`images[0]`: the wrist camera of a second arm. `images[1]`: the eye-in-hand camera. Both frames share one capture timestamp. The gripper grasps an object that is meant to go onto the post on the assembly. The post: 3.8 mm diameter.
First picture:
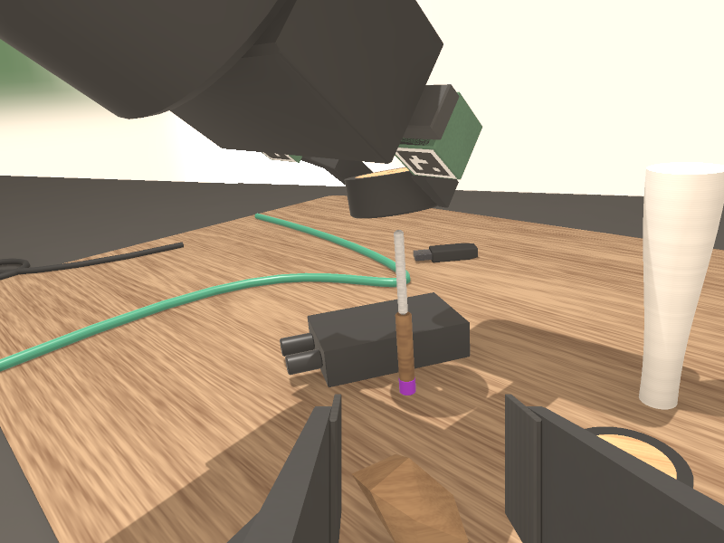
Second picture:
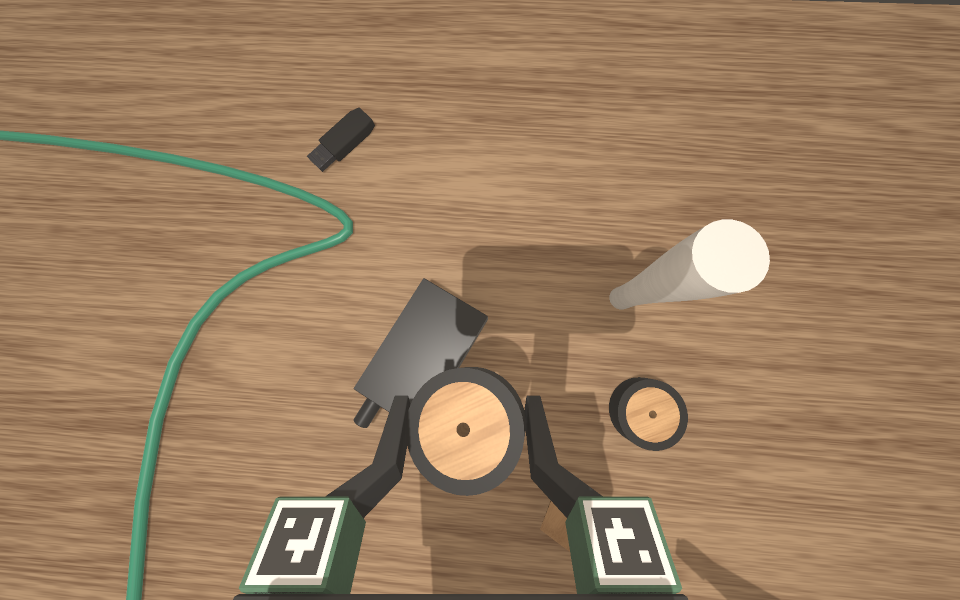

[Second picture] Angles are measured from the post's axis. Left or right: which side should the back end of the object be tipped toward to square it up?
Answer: Right
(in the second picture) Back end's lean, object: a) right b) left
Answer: b
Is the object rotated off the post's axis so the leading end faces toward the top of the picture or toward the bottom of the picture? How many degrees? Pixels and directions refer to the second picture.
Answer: 1° down
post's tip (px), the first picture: [398, 230]
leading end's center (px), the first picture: [397, 209]
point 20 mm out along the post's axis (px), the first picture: [395, 178]
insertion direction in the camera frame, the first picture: [0.08, 0.94, 0.34]
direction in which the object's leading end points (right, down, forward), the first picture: [0.16, 0.96, 0.22]
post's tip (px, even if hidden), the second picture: [473, 416]
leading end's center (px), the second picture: [472, 420]
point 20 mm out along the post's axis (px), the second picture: [470, 429]
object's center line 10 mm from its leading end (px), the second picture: [466, 426]
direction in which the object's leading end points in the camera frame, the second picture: [0.17, 0.17, 0.97]
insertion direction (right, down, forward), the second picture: [0.03, 0.15, 0.99]
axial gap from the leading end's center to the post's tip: 8.3 mm
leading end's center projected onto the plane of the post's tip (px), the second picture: [473, 416]
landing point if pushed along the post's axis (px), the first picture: [398, 230]
